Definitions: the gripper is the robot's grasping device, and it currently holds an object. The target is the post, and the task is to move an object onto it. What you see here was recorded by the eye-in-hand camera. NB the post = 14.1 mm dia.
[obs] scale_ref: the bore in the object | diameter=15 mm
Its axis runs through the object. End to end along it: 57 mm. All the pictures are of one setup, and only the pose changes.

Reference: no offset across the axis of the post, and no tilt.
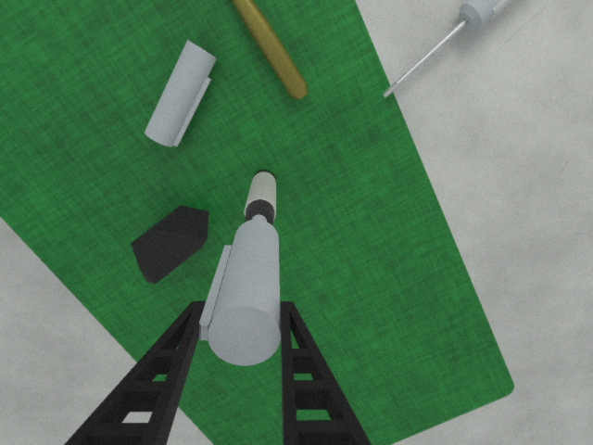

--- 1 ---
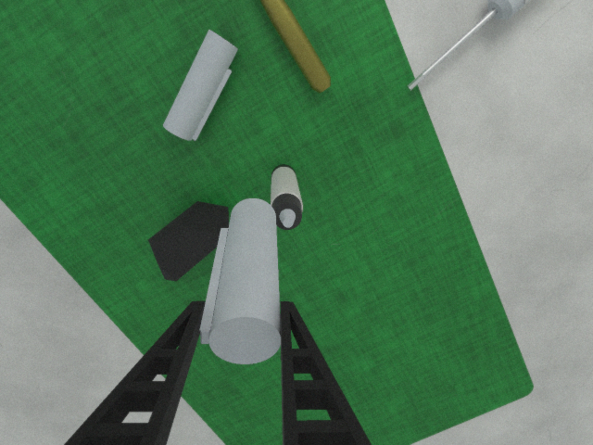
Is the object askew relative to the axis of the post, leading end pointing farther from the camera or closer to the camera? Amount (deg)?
Closer, 11.5°

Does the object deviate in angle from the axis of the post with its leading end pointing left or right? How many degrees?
Left, 1.6°

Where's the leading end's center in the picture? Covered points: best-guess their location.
[253, 217]

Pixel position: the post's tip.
[288, 222]

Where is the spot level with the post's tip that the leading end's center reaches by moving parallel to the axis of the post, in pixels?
[254, 211]

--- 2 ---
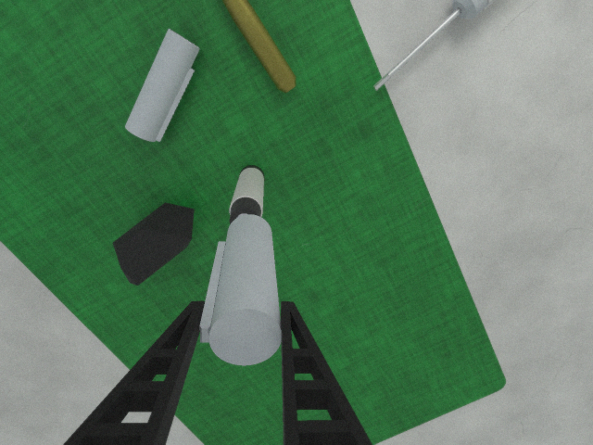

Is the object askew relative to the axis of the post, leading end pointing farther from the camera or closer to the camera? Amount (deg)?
Closer, 1.3°

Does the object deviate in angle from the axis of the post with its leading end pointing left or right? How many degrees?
Left, 2.1°

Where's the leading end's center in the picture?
[249, 234]

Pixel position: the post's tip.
[243, 228]

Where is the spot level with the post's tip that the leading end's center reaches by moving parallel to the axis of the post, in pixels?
[250, 228]

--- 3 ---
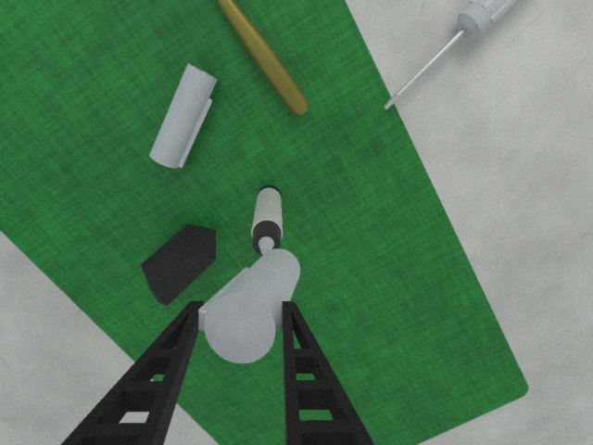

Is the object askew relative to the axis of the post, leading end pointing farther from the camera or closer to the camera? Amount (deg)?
Farther, 14.8°

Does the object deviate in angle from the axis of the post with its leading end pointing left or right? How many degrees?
Right, 10.3°

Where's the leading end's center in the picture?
[279, 269]

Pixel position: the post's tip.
[265, 251]

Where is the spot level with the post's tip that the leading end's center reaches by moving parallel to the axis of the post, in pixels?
[278, 255]

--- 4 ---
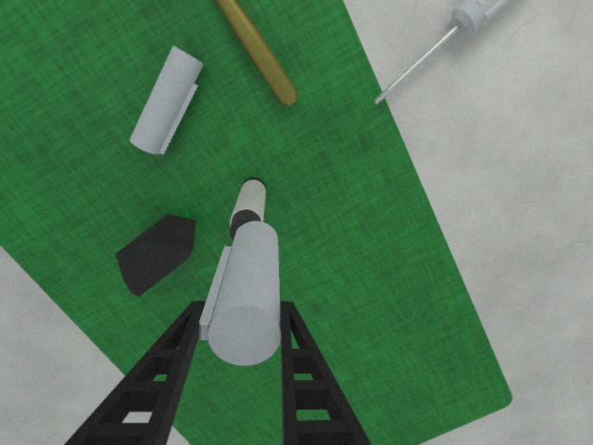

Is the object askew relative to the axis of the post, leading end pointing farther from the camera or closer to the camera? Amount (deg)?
0.0°

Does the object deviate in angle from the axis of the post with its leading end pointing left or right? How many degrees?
0.0°

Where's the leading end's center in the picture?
[256, 241]

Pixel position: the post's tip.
[242, 240]

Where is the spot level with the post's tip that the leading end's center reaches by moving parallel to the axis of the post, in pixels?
[256, 236]

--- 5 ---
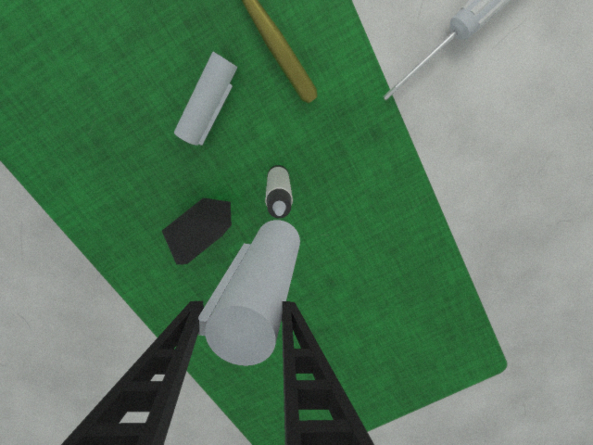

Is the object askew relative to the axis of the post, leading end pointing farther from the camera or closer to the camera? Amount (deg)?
0.0°

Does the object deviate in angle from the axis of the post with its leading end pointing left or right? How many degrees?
Right, 9.7°

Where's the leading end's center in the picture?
[278, 240]

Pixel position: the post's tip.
[279, 212]

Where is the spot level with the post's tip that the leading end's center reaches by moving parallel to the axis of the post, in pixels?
[277, 208]

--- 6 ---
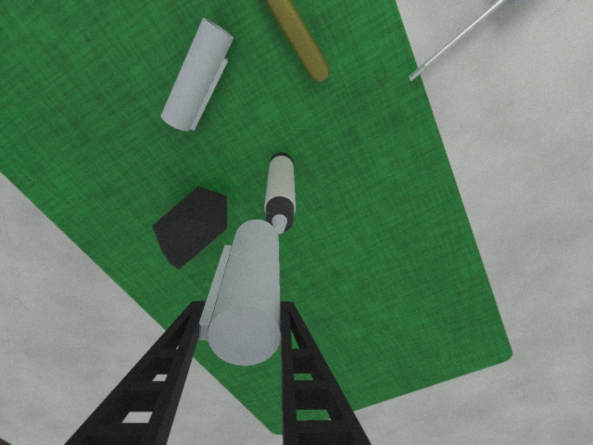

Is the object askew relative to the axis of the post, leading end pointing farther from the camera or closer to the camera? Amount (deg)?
Farther, 9.1°

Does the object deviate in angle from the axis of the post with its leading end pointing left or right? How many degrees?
Left, 0.8°

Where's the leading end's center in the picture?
[256, 239]

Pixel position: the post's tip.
[279, 229]

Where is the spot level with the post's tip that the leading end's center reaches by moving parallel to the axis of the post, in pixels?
[259, 222]

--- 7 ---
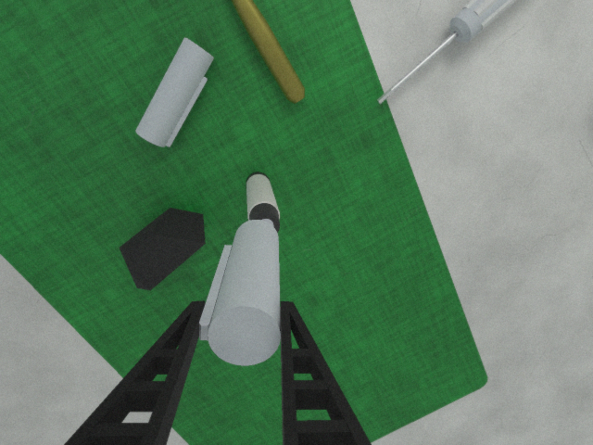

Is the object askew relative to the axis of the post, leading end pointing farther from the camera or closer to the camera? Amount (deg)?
Farther, 0.7°

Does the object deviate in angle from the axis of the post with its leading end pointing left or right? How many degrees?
Right, 5.4°

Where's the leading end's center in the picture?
[256, 239]

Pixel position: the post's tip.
[267, 232]

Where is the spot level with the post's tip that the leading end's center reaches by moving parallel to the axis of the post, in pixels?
[255, 231]
